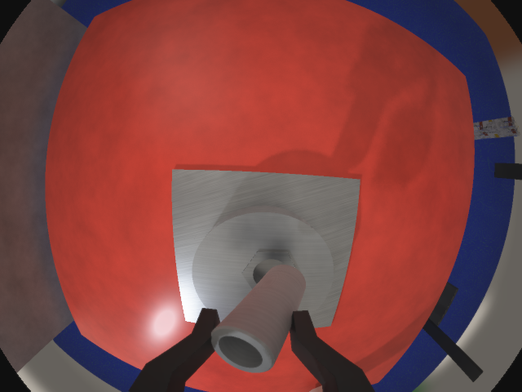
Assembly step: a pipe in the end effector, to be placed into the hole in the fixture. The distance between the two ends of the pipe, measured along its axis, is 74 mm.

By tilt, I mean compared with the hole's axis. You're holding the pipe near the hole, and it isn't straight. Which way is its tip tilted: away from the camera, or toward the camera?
away
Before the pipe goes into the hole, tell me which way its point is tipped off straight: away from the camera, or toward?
Away
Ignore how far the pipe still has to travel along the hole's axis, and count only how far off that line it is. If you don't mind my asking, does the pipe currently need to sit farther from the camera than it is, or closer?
farther
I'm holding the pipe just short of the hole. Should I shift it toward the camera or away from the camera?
I should shift it away from the camera.
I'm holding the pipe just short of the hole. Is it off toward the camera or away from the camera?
It's off toward the camera.
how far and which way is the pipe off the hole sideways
10 mm right
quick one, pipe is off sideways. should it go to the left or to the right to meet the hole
to the left
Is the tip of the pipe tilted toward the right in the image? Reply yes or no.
yes
